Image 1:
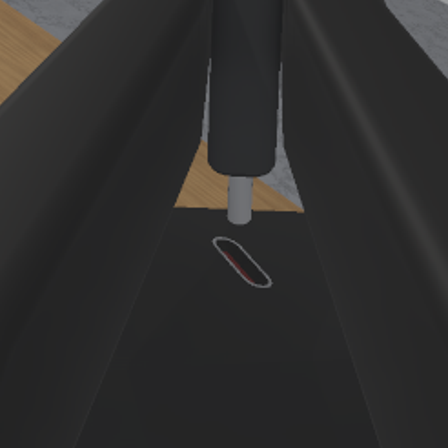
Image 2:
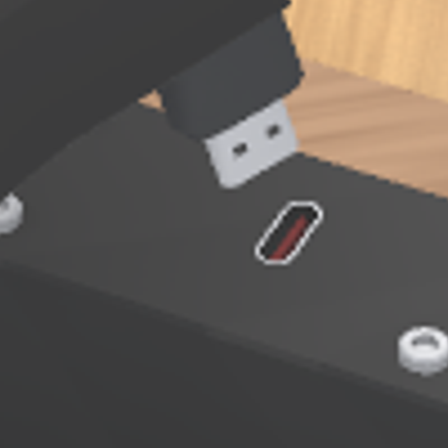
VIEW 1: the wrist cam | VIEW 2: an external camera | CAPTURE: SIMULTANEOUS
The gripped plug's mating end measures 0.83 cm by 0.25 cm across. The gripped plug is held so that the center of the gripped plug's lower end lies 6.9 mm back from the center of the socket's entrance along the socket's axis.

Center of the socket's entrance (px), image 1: (241, 261)
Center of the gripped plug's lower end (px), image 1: (239, 202)
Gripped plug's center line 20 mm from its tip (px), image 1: (246, 30)
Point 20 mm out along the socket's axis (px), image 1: (301, 91)
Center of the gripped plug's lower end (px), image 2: (260, 165)
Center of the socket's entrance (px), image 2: (289, 232)
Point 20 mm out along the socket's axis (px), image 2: (292, 64)
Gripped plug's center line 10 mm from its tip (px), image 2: (228, 75)
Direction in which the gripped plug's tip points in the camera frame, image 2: [0.33, 0.82, 0.48]
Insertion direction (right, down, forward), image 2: [0.03, 0.76, 0.65]
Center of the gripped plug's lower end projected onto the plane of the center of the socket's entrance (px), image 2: (259, 223)
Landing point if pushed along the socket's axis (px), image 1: (219, 261)

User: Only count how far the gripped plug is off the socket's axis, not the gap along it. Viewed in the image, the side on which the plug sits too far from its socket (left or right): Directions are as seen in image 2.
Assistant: Left

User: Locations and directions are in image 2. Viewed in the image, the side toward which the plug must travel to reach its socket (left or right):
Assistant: Right

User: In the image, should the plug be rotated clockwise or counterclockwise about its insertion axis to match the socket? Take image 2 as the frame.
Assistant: counterclockwise

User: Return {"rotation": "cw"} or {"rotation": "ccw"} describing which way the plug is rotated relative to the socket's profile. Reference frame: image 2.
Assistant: {"rotation": "cw"}

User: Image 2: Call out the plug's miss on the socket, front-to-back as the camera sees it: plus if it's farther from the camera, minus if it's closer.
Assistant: +1 mm

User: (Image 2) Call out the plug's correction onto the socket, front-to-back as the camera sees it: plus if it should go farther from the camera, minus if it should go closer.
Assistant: -1 mm

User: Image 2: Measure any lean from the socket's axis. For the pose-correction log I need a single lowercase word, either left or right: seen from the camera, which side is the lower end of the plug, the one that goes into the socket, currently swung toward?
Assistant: right

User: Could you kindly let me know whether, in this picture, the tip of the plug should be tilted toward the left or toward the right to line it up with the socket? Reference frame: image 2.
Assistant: The tip should be tilted toward the left.

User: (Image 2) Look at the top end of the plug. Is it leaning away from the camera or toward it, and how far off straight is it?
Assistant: Away from the camera, 9 degrees

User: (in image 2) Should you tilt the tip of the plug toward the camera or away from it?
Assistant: away
